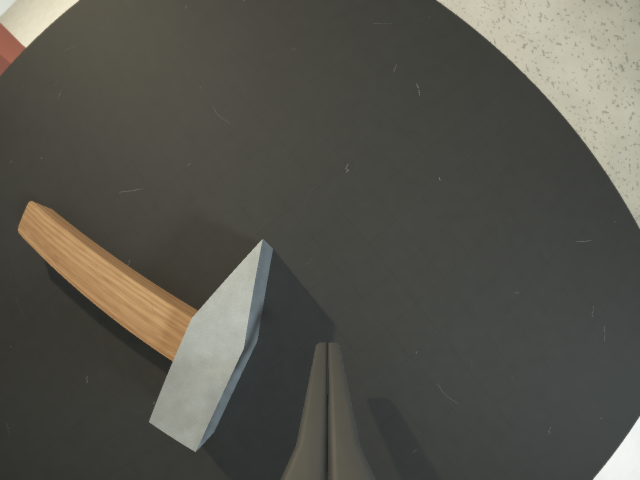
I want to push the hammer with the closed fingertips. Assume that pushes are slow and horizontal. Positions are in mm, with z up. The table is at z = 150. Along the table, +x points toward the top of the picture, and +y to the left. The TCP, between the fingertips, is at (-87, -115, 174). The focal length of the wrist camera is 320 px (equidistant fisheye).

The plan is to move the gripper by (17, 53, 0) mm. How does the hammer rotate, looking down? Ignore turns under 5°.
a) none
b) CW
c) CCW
c

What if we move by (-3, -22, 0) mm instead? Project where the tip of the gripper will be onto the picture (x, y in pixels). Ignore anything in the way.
(374, 352)

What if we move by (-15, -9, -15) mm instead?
(344, 369)

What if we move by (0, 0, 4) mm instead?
(327, 347)

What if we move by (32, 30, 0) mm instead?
(264, 278)

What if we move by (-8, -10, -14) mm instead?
(346, 357)
